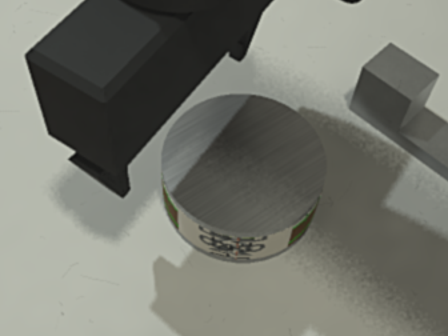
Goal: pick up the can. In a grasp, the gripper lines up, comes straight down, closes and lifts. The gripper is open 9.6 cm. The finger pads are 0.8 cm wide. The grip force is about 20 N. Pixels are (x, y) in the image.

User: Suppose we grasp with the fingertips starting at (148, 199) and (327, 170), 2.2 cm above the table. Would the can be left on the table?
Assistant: No.
